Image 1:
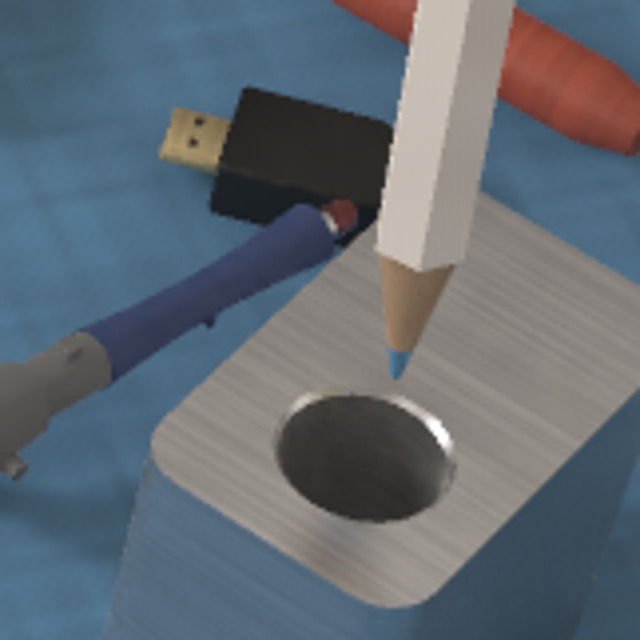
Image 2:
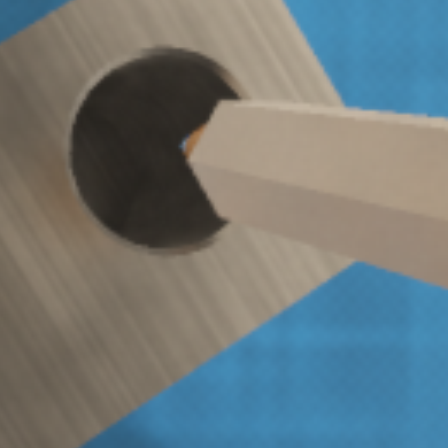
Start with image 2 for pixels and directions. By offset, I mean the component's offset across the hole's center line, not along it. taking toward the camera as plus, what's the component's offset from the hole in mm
+1.2 mm
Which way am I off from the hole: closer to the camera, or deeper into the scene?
Closer to the camera.
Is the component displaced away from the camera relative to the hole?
No
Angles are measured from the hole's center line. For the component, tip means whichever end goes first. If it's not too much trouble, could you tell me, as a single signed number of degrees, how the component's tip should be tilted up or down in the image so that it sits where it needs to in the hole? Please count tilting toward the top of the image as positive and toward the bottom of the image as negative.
-7°
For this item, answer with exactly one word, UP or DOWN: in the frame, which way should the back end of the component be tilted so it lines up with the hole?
UP
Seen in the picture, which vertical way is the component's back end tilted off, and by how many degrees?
Down, 7°
